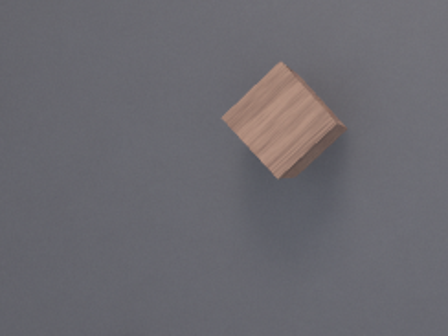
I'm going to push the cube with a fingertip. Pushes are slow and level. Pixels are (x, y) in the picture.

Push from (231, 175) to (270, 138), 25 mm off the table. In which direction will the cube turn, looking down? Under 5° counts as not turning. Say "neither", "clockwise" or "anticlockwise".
neither
